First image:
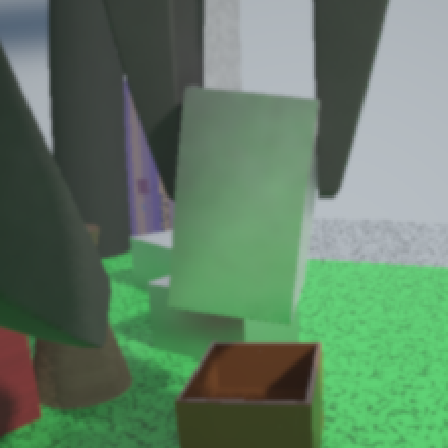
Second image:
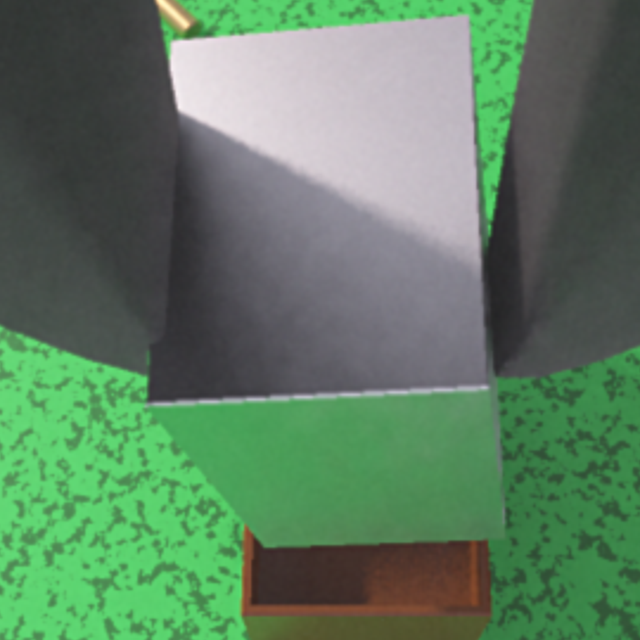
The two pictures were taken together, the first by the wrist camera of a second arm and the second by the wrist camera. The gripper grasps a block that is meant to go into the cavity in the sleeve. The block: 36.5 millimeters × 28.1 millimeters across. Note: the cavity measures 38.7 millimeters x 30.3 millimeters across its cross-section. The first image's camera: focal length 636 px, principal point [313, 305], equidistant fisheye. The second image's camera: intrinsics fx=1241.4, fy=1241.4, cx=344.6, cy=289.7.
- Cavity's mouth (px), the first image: [255, 368]
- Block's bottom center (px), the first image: [242, 293]
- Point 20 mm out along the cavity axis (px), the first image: [251, 295]
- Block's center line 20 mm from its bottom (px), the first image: [250, 214]
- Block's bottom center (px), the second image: [382, 395]
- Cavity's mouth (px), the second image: [365, 462]
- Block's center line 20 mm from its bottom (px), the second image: [360, 331]
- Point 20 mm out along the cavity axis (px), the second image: [367, 413]
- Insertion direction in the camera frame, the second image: [0.00, 0.42, 0.91]
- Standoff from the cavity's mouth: 21.2 mm
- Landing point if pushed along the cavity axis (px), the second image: [377, 448]
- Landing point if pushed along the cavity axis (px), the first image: [247, 371]

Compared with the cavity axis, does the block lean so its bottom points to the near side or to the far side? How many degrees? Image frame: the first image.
2 deg to the far side

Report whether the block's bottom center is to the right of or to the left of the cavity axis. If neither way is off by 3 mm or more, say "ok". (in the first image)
ok

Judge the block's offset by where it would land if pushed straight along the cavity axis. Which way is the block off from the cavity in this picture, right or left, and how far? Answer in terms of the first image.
Left, 2.1 mm

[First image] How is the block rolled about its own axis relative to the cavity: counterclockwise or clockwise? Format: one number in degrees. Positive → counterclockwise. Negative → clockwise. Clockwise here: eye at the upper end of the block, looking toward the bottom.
0

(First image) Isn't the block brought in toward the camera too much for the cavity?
Yes

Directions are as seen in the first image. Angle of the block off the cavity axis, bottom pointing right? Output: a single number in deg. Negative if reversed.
-8

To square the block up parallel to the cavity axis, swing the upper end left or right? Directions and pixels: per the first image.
Left

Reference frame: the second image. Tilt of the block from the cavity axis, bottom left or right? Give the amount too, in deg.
8 deg right
